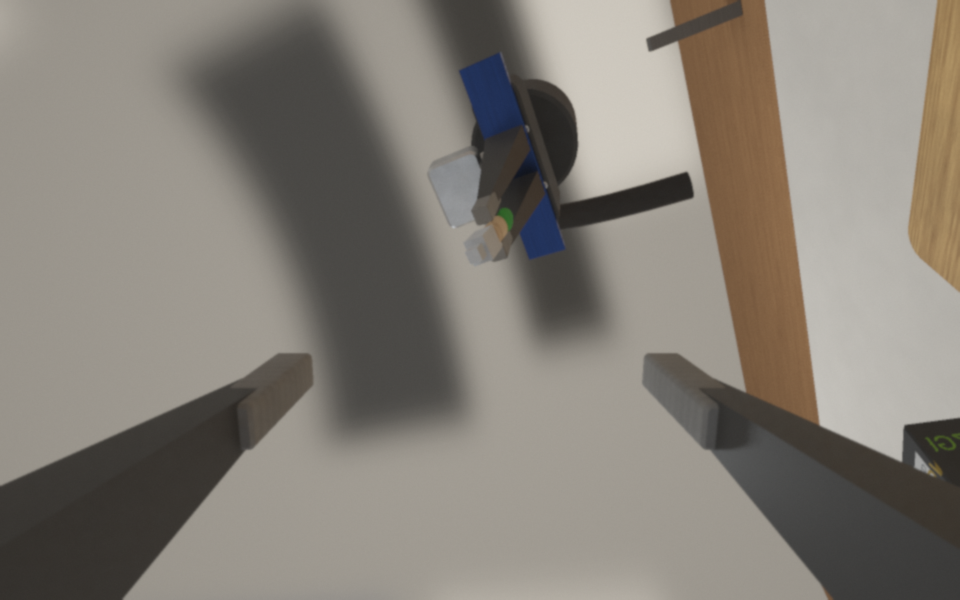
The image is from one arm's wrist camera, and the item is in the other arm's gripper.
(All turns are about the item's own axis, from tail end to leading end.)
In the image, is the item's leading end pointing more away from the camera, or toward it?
Toward
